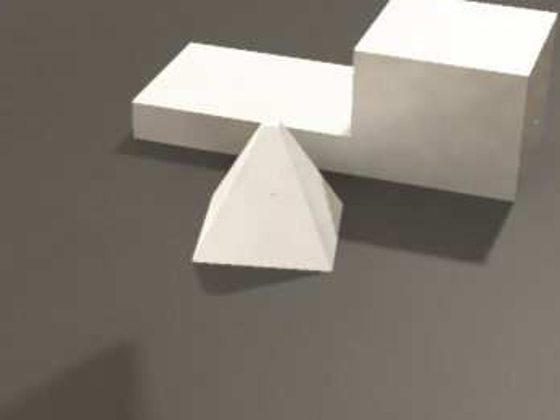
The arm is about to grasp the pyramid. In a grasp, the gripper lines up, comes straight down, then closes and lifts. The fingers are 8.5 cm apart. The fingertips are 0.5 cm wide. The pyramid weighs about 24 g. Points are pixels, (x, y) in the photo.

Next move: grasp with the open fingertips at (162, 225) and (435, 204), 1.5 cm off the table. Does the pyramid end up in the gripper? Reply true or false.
false
